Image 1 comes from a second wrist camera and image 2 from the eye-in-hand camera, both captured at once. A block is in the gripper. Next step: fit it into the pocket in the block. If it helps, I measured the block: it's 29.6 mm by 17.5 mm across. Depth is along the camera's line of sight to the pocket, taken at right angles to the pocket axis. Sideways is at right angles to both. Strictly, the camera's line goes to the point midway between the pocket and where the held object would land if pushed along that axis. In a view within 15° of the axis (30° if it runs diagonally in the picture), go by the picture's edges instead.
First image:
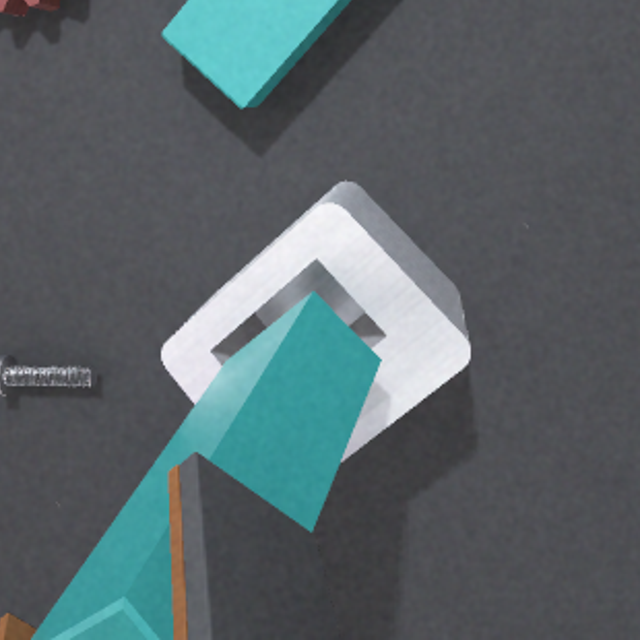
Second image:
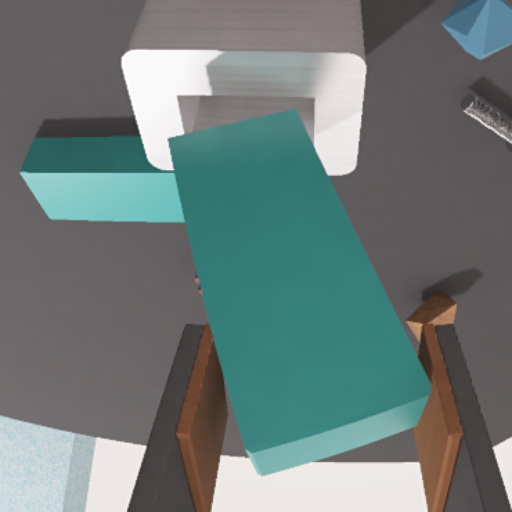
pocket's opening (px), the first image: [294, 343]
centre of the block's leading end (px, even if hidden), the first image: [300, 358]
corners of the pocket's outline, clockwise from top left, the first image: [209, 350], [316, 257], [387, 335], [273, 428]
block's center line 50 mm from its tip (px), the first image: [187, 557]
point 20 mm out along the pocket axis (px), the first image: [278, 377]
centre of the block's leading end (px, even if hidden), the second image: [235, 148]
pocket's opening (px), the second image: [247, 126]
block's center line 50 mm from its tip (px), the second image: [301, 334]
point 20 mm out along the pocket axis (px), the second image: [239, 191]
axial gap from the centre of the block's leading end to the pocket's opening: 8.7 mm
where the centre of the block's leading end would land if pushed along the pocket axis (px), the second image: [239, 121]
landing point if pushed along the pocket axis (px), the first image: [306, 344]

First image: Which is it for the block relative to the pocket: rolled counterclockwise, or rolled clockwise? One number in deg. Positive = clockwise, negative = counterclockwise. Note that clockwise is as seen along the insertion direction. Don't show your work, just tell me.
-1.3

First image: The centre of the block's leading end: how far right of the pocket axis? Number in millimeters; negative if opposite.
2.2

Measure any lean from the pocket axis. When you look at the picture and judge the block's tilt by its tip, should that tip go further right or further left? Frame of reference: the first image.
The tip should go further left.

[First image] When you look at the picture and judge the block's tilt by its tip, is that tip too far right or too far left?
The tip is too far right.

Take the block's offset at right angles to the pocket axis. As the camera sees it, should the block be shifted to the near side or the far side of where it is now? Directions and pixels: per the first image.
the far side

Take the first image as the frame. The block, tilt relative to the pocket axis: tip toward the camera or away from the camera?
toward

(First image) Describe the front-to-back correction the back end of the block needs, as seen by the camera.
Leaning toward the camera
